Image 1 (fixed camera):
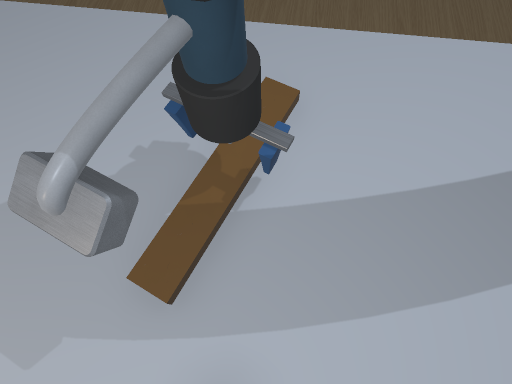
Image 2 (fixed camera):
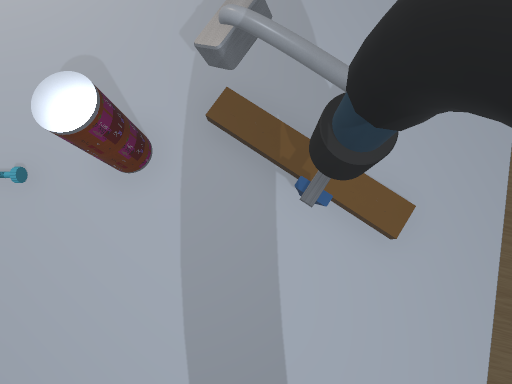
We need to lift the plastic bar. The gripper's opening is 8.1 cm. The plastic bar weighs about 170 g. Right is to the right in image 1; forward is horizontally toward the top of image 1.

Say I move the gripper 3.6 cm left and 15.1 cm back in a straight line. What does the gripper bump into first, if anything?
Nothing
